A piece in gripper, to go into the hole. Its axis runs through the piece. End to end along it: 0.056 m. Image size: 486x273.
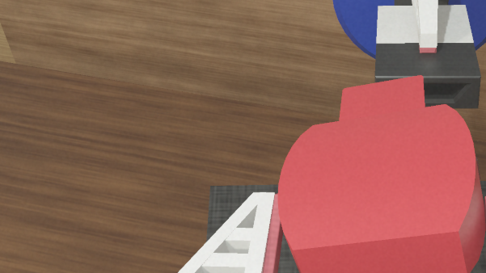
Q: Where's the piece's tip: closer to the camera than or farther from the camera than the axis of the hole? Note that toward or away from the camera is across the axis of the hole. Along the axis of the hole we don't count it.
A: closer
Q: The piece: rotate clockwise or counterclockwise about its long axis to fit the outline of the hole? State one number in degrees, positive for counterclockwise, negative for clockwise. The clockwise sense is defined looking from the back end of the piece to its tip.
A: -12
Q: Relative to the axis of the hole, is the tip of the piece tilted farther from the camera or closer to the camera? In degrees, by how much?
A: closer, 3°
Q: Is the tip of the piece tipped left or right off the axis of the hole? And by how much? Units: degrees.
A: 0°
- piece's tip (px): (384, 88)
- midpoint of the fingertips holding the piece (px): (382, 201)
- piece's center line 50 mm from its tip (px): (380, 239)
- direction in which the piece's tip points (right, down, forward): [0.12, -0.57, 0.81]
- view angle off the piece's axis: 33°
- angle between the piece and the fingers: 6°
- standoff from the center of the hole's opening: 16 mm
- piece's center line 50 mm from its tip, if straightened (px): (380, 229)
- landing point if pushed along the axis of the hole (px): (384, 57)
